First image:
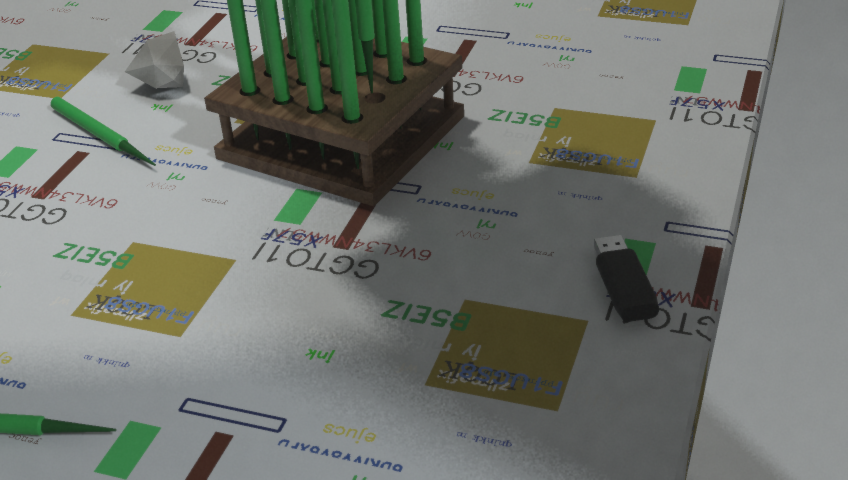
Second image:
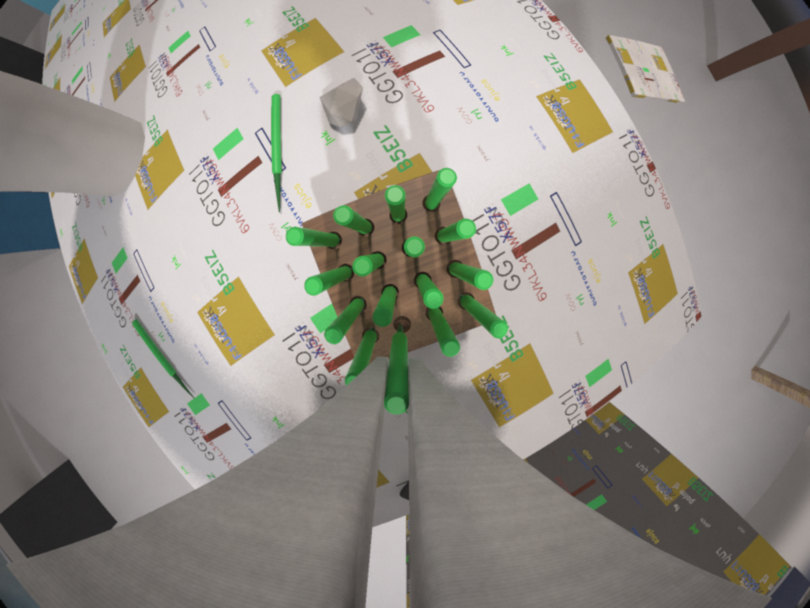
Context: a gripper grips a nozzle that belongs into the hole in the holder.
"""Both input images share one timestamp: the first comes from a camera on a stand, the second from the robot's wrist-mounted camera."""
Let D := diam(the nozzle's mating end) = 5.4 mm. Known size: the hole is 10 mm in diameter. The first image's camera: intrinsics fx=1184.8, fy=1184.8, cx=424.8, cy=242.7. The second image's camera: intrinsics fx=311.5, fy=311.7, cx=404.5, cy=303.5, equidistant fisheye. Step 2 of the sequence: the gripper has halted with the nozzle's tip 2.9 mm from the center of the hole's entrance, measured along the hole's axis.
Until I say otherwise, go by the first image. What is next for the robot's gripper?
It's lined up and straight, so guide it straight in.
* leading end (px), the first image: [371, 92]
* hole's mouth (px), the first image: [374, 97]
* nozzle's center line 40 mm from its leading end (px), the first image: [364, 13]
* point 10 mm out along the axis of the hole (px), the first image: [373, 79]
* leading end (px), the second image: [400, 324]
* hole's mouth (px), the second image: [402, 324]
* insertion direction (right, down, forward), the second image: [0.00, -0.17, 0.98]
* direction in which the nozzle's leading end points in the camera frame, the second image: [0.00, -0.18, 0.98]
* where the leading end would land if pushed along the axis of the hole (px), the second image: [400, 323]
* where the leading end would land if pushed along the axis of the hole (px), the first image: [372, 98]
